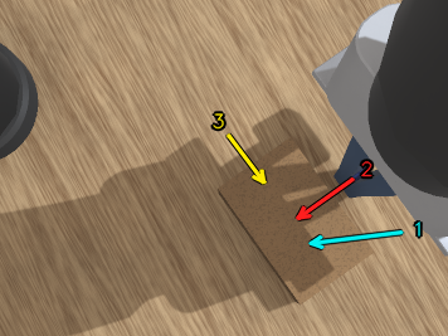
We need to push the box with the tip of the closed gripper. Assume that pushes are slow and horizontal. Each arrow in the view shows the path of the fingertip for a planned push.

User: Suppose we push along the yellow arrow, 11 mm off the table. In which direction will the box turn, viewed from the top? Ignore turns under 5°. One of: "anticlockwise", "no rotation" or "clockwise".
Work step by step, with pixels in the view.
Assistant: The push goes from [228, 135] to [263, 182].
In the view, it goes mostly down.
The center of mass is at [293, 221].
The push's line passes through the center of mass.
Pushing down, through the center of mass, slides it with almost no turn.
Answer: no rotation
